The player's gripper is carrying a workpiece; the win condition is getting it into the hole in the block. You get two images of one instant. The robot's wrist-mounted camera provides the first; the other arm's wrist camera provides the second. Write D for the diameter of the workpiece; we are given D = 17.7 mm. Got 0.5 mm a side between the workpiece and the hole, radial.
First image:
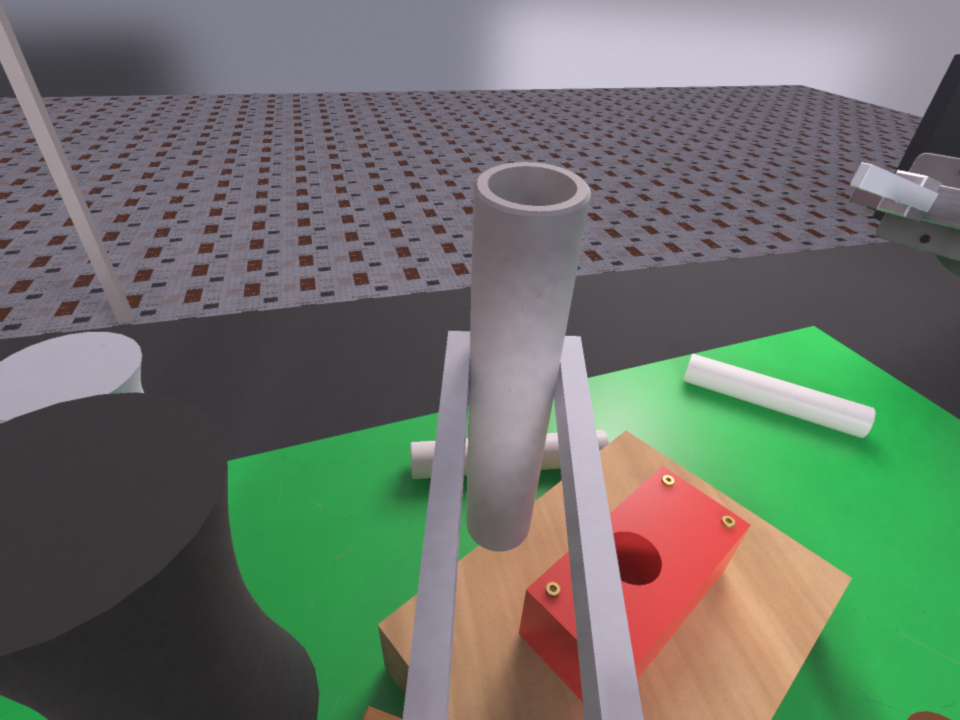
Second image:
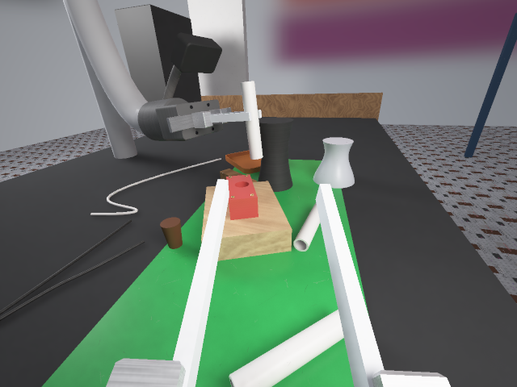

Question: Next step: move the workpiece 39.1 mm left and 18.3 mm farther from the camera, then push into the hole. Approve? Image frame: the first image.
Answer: Not yet. That move goes the wrong way. Tilt the workpiece's top 6 deg farther from the camera, pivoting on its tip. Move the workpiece 39.1 mm right and 18.3 mm farther from the camera. Then slide it straight in.
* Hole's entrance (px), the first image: [631, 557]
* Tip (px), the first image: [498, 521]
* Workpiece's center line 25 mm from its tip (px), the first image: [503, 467]
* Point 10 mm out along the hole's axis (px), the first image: [638, 538]
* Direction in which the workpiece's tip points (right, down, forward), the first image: [-0.03, 0.73, 0.68]
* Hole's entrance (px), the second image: [241, 184]
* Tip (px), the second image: [256, 157]
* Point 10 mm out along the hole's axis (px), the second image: [241, 177]
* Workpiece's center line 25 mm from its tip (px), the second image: [254, 139]
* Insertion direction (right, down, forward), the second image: [0.04, 0.90, 0.44]
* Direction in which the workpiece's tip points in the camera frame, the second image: [0.12, 0.92, 0.39]
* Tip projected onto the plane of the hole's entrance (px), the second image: [257, 173]
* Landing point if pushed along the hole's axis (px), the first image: [493, 567]
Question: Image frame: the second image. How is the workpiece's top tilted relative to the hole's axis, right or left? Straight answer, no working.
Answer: Left
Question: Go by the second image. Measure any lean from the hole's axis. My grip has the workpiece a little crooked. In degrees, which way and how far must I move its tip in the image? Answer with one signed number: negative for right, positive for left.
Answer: 4°
